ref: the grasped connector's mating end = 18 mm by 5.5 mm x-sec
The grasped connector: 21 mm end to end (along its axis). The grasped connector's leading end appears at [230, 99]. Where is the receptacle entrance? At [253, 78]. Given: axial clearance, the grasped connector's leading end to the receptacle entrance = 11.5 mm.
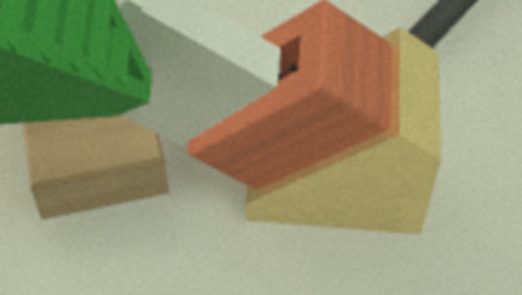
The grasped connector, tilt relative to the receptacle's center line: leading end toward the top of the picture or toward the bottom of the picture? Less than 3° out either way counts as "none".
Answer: none

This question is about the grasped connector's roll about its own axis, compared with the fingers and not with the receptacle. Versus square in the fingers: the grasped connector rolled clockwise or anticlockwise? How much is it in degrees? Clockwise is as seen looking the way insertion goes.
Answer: clockwise, 9°

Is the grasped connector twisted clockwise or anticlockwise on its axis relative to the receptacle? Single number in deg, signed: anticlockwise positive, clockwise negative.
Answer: +1

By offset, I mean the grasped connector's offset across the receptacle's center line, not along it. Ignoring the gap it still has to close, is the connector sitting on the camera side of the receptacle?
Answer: Yes

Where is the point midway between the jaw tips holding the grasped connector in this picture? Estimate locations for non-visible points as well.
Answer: [136, 52]

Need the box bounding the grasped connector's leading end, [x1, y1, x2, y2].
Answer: [182, 49, 281, 146]

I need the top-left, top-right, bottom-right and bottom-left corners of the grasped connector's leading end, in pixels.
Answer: [188, 109], [281, 49], [278, 88], [182, 146]

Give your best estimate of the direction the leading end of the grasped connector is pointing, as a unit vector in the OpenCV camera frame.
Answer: [0.77, 0.45, 0.46]

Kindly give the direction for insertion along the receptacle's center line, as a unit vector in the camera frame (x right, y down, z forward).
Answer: [0.74, 0.45, 0.49]

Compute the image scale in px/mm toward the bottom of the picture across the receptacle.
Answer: 7.2

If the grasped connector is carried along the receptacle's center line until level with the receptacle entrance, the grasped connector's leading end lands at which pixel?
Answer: [299, 138]

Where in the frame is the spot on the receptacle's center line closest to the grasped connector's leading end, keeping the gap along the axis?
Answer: [189, 40]
